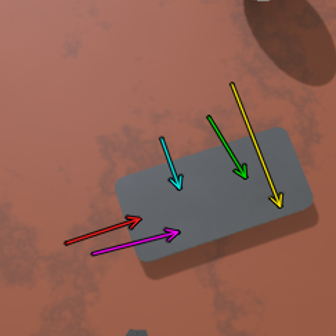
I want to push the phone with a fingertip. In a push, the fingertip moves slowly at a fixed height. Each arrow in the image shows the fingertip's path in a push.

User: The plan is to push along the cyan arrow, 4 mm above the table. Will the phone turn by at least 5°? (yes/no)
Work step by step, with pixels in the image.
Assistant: The push goes from [161, 138] to [179, 188].
In the image, it goes mostly down.
The center of mass is at [213, 194].
The push's line passes left of the center of mass.
Pushing down, left of the center of mass, turns it counterclockwise.
Answer: yes
